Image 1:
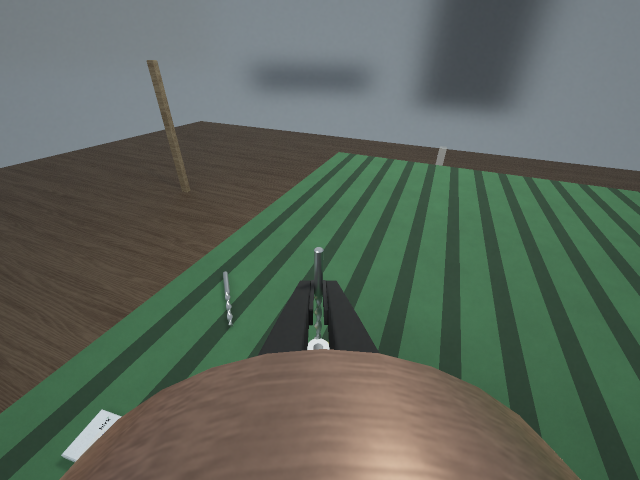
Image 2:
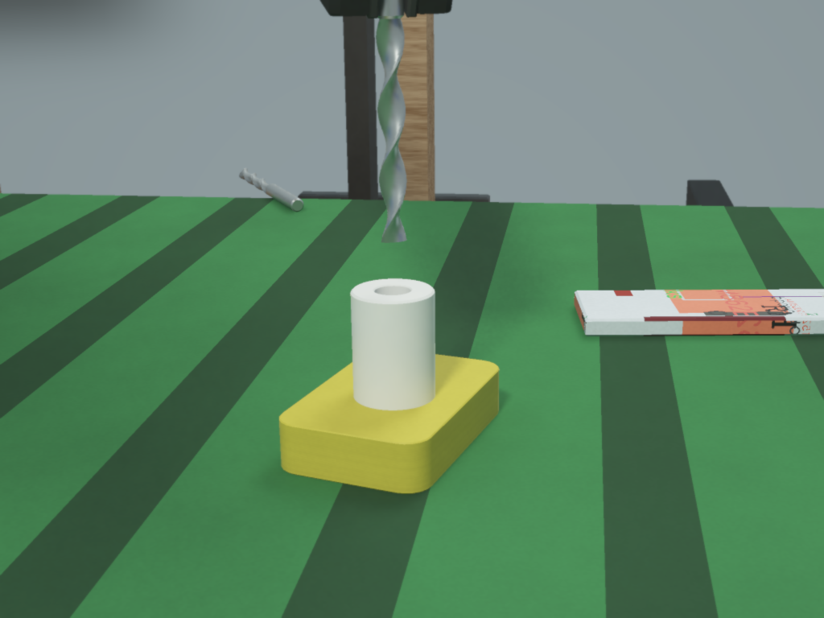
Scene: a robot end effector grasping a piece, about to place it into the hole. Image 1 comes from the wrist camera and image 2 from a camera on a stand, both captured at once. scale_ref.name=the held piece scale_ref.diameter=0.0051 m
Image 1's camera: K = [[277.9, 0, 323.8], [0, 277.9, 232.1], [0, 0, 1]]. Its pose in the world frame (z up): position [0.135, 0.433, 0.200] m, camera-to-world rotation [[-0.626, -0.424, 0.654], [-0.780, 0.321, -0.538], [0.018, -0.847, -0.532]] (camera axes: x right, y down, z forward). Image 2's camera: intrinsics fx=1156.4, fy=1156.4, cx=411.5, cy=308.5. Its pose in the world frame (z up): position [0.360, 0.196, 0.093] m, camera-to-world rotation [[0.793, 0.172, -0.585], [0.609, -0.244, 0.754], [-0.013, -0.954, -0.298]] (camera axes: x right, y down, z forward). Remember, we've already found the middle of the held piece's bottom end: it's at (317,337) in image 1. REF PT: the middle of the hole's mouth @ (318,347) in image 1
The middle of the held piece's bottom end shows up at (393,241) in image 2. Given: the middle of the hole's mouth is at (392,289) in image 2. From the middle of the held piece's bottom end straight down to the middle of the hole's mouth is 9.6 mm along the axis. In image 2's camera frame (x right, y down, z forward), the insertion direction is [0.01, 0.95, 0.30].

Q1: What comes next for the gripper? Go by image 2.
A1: It's lined up and straight, so push it straight in.

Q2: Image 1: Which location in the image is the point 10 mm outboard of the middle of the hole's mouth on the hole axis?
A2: (318,338)

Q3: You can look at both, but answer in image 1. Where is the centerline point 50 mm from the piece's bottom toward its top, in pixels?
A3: (318,281)

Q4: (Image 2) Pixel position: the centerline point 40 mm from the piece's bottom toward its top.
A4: (389,19)

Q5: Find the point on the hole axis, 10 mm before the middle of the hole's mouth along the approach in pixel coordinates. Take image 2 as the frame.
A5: (391,238)

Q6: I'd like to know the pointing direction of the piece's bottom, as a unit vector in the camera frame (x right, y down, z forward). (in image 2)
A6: [0.01, 0.95, 0.30]

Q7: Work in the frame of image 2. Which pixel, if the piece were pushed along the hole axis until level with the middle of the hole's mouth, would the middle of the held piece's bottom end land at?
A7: (394,290)

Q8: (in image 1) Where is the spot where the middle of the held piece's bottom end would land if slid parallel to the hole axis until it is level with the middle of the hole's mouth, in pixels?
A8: (317,346)

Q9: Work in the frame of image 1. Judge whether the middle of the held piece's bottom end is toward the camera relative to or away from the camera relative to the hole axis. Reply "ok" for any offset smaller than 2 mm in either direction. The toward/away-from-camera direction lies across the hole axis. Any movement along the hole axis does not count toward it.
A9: ok

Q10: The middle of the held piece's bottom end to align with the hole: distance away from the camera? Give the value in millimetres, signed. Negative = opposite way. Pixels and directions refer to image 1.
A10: -0.7
